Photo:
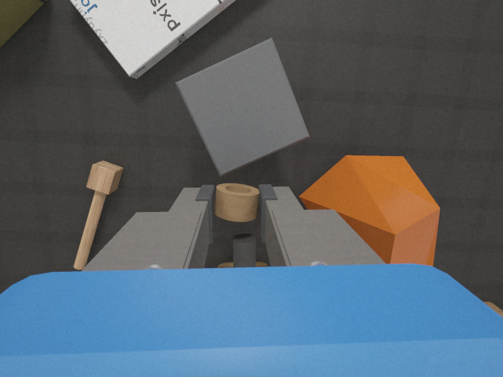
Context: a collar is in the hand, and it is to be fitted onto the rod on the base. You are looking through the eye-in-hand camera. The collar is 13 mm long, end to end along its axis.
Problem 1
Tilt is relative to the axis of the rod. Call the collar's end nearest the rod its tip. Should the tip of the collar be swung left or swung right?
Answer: It should be swung right.
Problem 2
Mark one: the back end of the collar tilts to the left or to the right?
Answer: right
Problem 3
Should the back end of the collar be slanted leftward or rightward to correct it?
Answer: It should be slanted leftward.
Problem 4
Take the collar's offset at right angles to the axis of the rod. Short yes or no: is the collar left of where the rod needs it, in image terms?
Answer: Yes
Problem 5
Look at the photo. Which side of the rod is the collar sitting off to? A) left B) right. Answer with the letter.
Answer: A
